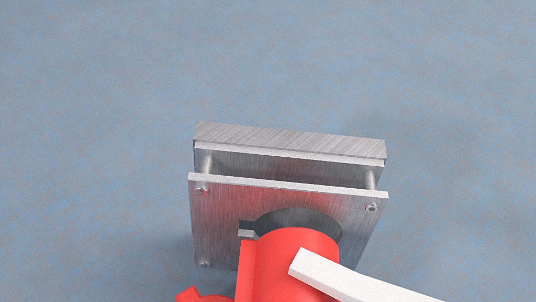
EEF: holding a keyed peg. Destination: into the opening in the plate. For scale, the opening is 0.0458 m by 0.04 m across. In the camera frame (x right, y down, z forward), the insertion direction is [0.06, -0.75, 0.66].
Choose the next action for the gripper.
It's lined up and straight, so guide it straight in.
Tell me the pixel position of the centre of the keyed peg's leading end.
(296, 248)
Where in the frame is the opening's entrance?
(296, 233)
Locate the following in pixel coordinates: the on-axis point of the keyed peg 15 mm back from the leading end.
(295, 280)
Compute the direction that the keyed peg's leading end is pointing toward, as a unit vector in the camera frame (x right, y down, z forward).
[0.06, -0.75, 0.66]
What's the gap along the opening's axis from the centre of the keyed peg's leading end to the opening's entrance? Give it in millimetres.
7.4 mm
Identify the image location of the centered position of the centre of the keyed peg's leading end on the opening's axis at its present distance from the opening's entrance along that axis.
(296, 248)
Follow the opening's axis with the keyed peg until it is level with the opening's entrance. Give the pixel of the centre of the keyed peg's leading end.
(296, 233)
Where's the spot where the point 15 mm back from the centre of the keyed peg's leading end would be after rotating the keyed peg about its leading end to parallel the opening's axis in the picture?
(295, 280)
